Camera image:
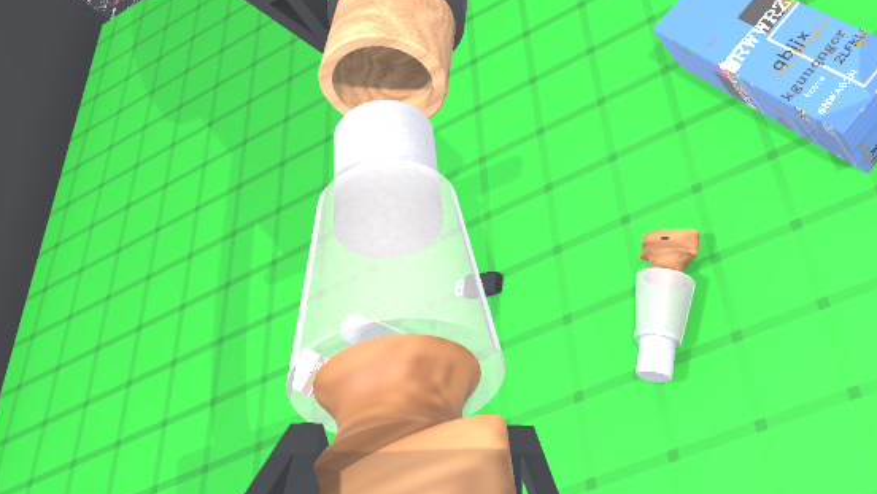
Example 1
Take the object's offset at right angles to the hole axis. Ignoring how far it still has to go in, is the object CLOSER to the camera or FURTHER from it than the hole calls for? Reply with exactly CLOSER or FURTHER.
CLOSER
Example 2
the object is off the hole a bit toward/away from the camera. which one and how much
toward, 1.2 mm
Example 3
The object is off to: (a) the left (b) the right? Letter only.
b
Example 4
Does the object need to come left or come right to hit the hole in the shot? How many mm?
Left, 1.6 mm
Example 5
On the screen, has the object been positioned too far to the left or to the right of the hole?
It has been positioned too far to the right.
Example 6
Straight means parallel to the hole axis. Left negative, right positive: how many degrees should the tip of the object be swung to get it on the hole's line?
10°
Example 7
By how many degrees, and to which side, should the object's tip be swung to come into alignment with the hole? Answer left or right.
10 degrees, right
